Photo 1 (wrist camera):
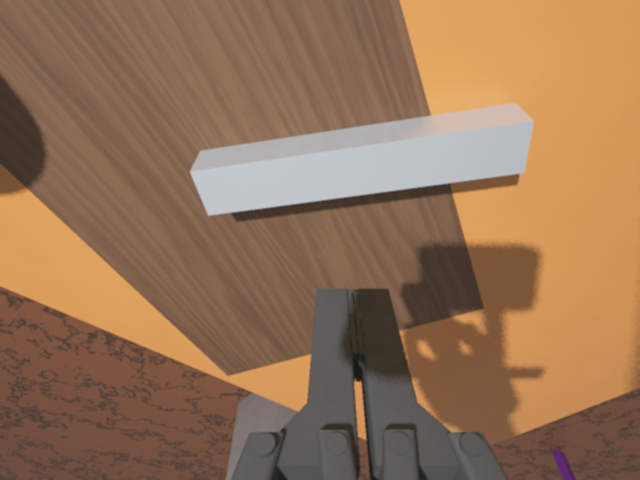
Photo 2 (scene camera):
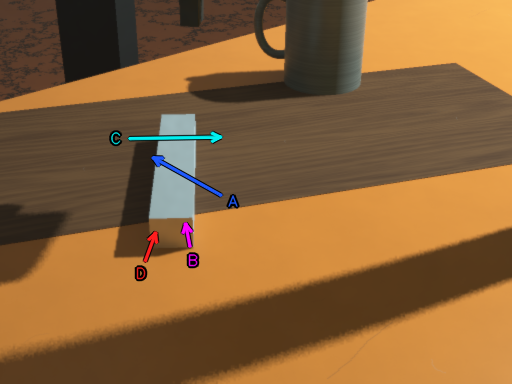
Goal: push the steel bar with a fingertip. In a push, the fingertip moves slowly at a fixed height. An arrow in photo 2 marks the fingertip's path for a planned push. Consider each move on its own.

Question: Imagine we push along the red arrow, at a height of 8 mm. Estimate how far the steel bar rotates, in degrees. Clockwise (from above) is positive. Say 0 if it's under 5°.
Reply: 0

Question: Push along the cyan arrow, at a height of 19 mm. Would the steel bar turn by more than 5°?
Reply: Yes
